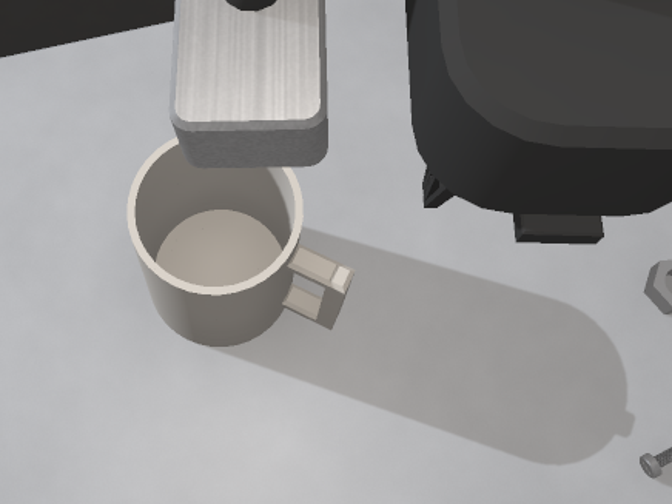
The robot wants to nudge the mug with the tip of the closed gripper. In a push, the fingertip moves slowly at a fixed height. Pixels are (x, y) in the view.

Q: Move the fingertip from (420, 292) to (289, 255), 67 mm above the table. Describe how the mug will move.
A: It slides along with almost no turn.
